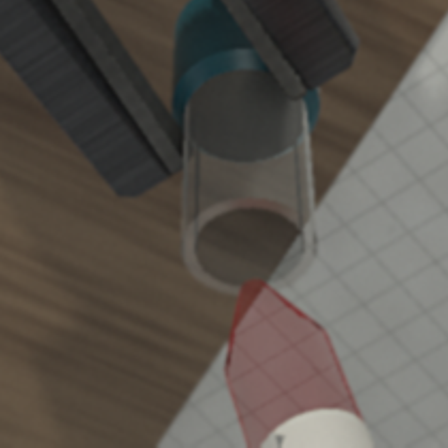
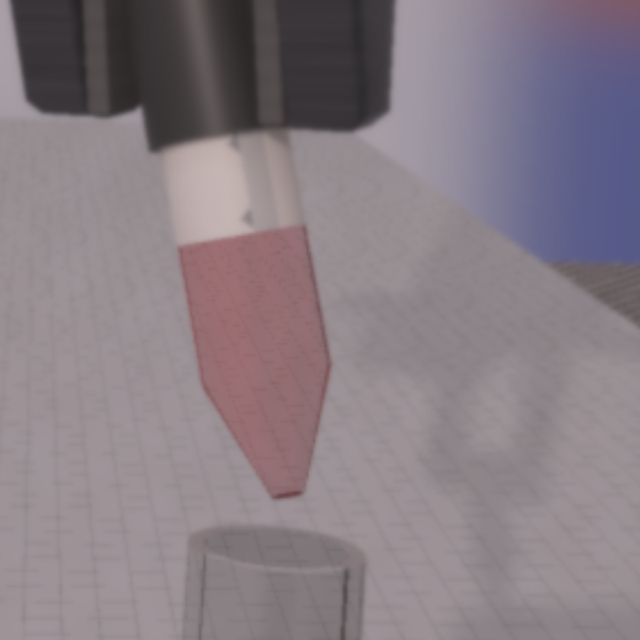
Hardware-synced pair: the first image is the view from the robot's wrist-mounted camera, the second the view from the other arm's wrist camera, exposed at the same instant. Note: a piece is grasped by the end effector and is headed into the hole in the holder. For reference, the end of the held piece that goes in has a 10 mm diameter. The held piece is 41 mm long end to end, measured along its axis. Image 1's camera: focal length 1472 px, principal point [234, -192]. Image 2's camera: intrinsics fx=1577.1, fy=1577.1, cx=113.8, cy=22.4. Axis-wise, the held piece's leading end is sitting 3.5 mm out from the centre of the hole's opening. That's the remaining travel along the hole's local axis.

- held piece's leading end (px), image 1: [252, 288]
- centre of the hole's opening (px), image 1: [249, 247]
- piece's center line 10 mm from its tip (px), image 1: [281, 367]
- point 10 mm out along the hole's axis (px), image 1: [251, 330]
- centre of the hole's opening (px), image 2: [276, 547]
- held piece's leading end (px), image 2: [288, 495]
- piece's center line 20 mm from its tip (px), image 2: [240, 232]
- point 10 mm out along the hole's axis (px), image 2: [284, 411]
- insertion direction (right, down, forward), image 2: [-0.07, 1.00, -0.07]
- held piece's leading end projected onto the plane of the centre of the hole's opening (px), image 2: [285, 542]
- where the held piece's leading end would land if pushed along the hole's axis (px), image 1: [251, 260]

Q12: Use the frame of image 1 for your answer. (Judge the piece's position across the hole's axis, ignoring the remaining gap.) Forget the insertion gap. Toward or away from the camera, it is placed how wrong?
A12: Too far away from the camera

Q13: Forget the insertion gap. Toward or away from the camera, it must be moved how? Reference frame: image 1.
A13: Toward the camera

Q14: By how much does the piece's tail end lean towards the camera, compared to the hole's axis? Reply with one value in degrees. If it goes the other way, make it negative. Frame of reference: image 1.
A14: 4

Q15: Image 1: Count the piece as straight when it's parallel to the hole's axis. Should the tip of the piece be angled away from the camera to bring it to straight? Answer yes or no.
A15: no

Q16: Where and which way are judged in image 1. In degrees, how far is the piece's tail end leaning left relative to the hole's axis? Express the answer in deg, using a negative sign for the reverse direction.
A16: -14

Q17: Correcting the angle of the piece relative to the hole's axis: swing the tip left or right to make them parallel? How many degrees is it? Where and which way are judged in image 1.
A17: 14° right

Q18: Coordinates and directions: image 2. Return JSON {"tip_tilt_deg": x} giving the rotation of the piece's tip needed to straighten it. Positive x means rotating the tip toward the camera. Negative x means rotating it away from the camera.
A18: {"tip_tilt_deg": -3}

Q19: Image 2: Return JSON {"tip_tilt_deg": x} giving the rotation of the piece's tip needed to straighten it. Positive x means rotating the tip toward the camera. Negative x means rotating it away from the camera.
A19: {"tip_tilt_deg": -3}

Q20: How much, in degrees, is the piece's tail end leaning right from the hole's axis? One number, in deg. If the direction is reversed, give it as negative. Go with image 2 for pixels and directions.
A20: -14

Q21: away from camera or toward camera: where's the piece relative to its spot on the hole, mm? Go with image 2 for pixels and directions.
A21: away from camera, 1.6 mm

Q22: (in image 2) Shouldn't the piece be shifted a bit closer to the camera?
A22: Yes
